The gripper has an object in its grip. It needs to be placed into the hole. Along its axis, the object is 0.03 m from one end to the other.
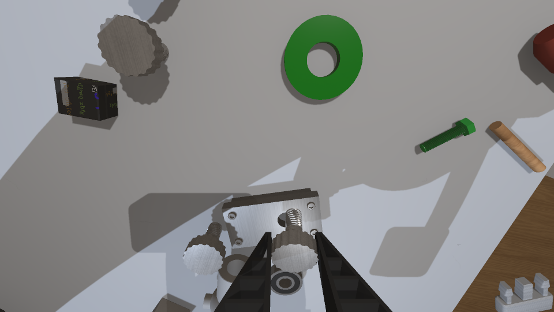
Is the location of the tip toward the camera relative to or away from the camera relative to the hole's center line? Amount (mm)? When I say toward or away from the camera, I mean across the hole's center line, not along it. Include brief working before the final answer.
Tip at [293, 213], hole at [286, 220]
Gap along the axis ≈ 2.3 mm
Pushed straight in, it lands at [293, 211]
Its miss has a component of 8.1 px toward the camera
Scale that way ≈ 1.36 px/mm
Offset = 8.1 / 1.36 = 6.0 mm
Final answer: 6.0 mm toward
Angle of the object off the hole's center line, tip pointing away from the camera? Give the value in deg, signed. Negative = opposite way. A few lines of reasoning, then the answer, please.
If it were straight, the object would be seen about 35° from end-on
It's seen about 47° from end-on
Its rear end leans 47 - 35 = 12° away from the camera, so its tip points toward the camera
Final answer: -12
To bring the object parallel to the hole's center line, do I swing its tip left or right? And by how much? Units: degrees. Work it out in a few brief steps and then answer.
Tip at [293, 213]
30 mm back along its center line: [294, 258]
If it were straight, that would be at [297, 249]
The difference has a component of 4.0 px left
At about 2.01 px/mm, that's 4.0 / 2.01 = 2.0 mm
Its rear end leans asin(2.0 / 30) = 4° that way, so its tip points right
Final answer: 4 degrees left
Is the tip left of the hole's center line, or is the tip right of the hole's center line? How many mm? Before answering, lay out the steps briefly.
Tip at [293, 213], hole at [286, 220]
Gap along the axis ≈ 2.3 mm
Pushed straight in, it lands at [293, 211]
Its miss has a component of 7.6 px right
Scale that way ≈ 1.6 px/mm
Offset = 7.6 / 1.6 = 4.7 mm
Final answer: 4.7 mm right
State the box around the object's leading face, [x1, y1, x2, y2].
[285, 207, 301, 218]
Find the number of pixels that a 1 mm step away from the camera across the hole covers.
1.3
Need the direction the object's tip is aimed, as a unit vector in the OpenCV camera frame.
[0.05, -0.54, 0.84]
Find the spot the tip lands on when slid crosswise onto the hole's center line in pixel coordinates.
[286, 222]
